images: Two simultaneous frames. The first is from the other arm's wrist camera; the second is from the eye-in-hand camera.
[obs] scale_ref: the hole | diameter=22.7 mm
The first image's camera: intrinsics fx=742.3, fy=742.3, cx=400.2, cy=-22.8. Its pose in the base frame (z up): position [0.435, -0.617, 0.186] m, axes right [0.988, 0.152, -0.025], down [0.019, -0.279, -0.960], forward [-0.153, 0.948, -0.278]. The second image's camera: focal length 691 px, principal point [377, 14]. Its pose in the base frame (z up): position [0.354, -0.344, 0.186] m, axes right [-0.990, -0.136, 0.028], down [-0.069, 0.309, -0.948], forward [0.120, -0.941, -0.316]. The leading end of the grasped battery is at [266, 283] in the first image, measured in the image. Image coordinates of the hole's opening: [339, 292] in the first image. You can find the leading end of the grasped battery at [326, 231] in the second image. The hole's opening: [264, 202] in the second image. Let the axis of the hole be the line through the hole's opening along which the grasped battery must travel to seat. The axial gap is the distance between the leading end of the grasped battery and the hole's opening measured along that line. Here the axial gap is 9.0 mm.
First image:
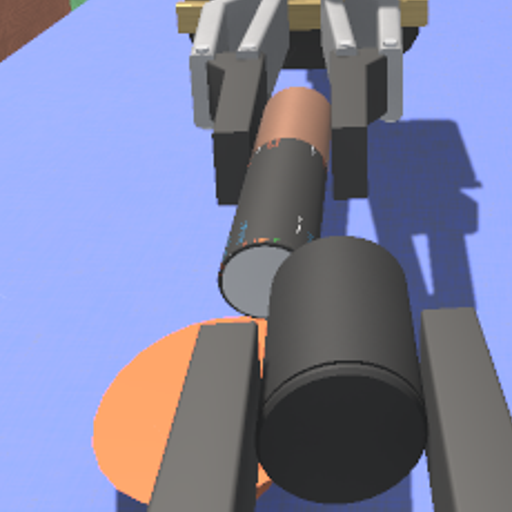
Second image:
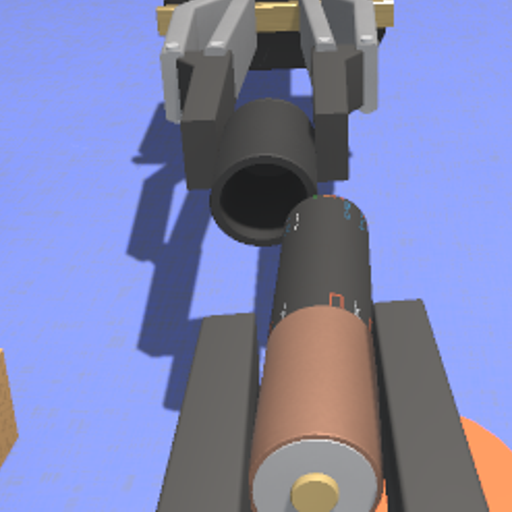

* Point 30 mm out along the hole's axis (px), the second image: [258, 280]
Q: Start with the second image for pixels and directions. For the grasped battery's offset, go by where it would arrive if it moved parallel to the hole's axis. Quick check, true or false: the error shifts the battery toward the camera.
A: False
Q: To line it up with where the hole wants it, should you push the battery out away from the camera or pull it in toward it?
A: Pull in
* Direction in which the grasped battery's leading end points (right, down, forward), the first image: [0.03, 0.33, -0.94]
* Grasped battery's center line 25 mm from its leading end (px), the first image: [280, 209]
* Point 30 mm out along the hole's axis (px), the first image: [337, 207]
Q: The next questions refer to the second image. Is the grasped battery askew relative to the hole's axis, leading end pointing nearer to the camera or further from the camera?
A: Further
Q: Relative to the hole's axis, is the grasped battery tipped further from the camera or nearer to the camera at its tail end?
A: Nearer
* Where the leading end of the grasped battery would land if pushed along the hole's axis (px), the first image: [262, 312]
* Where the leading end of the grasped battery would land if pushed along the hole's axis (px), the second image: [324, 210]
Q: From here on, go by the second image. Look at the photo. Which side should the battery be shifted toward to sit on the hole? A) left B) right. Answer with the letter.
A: A
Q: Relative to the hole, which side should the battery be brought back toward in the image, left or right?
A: Left
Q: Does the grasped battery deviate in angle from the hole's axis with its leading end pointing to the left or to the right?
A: Right
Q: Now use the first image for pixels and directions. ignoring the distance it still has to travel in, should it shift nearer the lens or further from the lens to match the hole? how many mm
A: nearer the lens, 4.8 mm
